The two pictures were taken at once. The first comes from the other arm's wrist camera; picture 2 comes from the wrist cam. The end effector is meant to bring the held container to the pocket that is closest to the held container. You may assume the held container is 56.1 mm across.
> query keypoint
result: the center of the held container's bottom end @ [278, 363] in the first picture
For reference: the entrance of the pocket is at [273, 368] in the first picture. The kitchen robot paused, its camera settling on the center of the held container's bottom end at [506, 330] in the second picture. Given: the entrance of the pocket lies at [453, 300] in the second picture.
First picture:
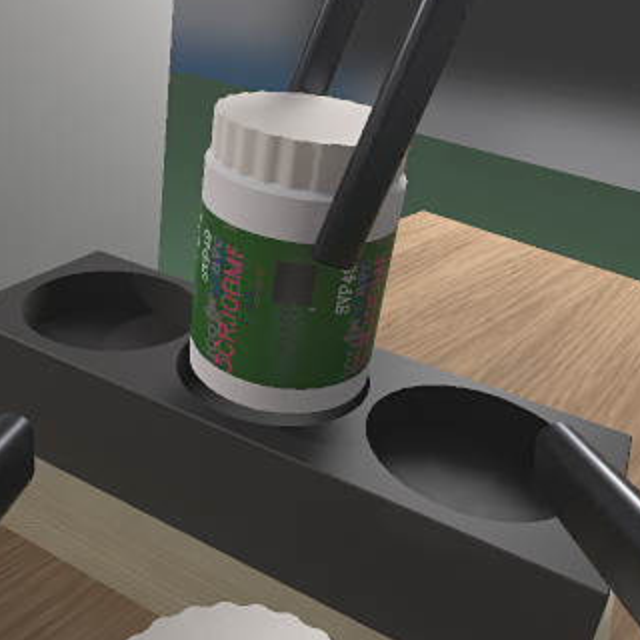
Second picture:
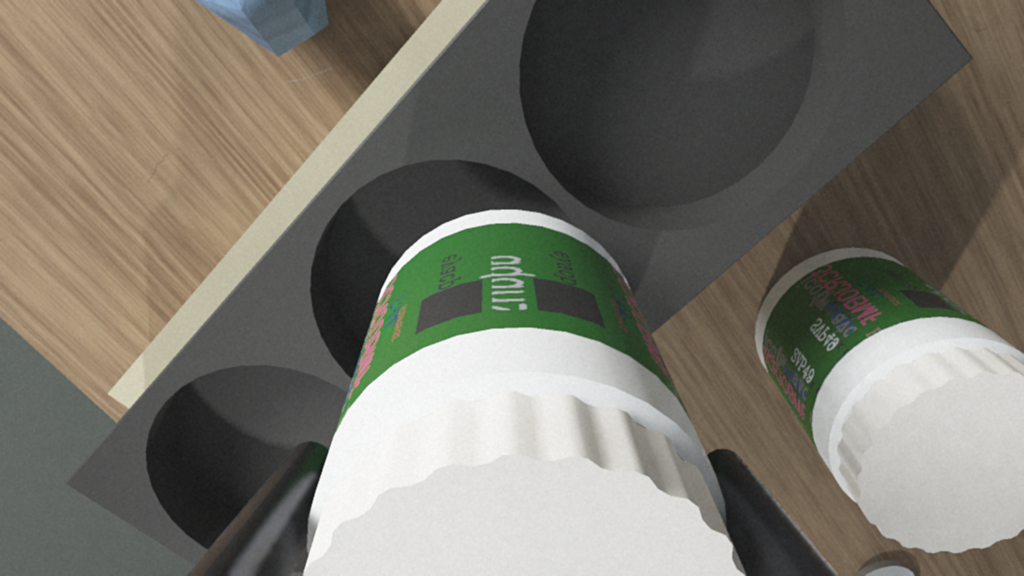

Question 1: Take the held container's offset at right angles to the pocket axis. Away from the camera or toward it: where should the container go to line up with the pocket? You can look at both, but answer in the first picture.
Away from it

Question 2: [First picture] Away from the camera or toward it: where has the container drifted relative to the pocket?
Toward it

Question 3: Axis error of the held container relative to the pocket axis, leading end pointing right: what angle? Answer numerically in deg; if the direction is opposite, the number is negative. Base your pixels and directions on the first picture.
0

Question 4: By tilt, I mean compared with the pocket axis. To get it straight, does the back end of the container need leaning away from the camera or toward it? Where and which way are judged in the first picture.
Away from the camera

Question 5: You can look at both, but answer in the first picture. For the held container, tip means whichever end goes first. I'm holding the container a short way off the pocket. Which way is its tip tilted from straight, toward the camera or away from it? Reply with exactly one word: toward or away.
away

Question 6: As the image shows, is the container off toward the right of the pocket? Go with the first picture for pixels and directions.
Yes

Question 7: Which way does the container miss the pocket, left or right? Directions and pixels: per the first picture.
right
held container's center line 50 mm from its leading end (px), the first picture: [299, 216]
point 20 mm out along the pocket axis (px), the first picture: [280, 315]
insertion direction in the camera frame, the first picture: [-0.12, 0.92, 0.38]
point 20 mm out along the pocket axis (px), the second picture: [445, 341]
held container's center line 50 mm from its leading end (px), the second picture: [514, 478]
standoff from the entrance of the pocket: 9 mm
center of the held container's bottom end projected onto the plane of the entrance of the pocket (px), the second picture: [506, 312]
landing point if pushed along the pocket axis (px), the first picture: [274, 388]

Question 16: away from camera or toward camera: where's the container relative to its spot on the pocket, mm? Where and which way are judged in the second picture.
away from camera, 1 mm

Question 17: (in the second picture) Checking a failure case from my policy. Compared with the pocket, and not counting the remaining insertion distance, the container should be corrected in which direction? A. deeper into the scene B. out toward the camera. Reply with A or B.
B
